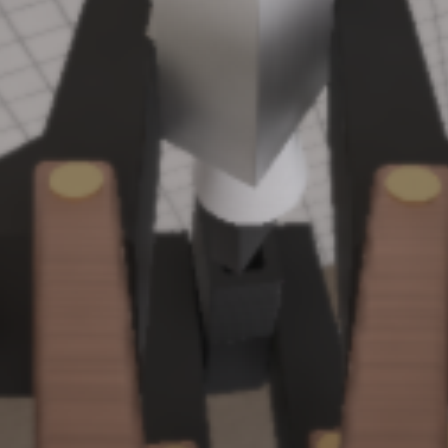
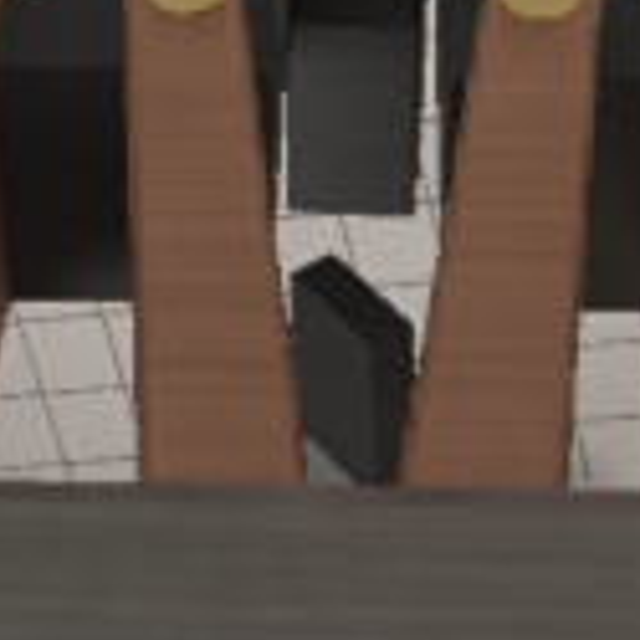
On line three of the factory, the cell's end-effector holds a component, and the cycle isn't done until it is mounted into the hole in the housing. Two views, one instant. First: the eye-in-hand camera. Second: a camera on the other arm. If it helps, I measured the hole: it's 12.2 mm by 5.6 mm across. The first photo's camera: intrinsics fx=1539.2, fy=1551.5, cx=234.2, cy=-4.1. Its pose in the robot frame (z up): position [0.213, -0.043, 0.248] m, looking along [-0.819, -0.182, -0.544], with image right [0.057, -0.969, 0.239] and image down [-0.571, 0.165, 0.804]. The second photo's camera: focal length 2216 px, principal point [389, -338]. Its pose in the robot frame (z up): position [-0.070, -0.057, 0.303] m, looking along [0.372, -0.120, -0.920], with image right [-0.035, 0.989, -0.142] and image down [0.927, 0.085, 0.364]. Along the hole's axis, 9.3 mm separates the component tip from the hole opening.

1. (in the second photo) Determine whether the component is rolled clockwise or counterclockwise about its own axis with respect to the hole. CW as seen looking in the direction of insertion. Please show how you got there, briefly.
Across its tip, its midline runs from [329, 307] to [370, 285]
Matched to the hole, that would run from [324, 295] to [375, 296]
So it's rolled about 40° clockwise
Answer: clockwise
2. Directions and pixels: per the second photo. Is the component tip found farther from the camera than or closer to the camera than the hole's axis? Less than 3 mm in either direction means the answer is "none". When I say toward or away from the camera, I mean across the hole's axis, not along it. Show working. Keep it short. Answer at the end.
The second photo: tip at [350, 296], hole at [357, 148]
The first photo: tip at [248, 235], hole at [237, 230]
Let g be the gap along the axis, d the offset away from the second photo's camera, and s the offset to the right in the second photo
s ≈ -0.3 mm
In the second photo it looks 10.9 mm out along the axis: 0.8 g - 0.6 d = 10.9
In the first photo it looks -0.5 mm out along the axis: 0.48 g + 0.86 d - 0.17 s = -0.5
Solving: g = 9.3 mm, d = -5.8 mm
Answer: closer
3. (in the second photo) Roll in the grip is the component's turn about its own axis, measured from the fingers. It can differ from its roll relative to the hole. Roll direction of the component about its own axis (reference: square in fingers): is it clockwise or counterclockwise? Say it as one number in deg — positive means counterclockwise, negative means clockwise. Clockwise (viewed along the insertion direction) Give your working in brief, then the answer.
Across its tip, its midline runs from [329, 307] to [370, 285]
Square in the fingers, that would run from [324, 298] to [375, 293]
So it's rolled about 31° clockwise
Answer: -31
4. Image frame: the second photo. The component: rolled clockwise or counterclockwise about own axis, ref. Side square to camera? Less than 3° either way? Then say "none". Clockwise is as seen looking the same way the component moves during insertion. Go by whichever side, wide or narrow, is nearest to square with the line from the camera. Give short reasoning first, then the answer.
Across its tip, its midline runs from [329, 307] to [370, 285]
Square to the camera, that would run from [324, 297] to [375, 295]
So it's rolled about 35° clockwise
Answer: clockwise
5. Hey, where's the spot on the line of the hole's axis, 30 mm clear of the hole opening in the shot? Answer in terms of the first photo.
[249, 106]
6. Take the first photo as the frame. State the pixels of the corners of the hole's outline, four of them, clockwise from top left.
[210, 192], [250, 188], [266, 269], [223, 274]
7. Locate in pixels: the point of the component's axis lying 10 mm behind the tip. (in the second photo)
[353, 397]
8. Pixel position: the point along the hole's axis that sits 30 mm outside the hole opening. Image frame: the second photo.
[349, 449]
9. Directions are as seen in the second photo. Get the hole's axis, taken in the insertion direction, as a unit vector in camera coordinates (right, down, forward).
[0.03, -0.91, -0.41]
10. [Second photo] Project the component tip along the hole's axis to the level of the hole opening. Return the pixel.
[352, 196]
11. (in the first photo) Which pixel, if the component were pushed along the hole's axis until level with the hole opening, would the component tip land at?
[244, 270]
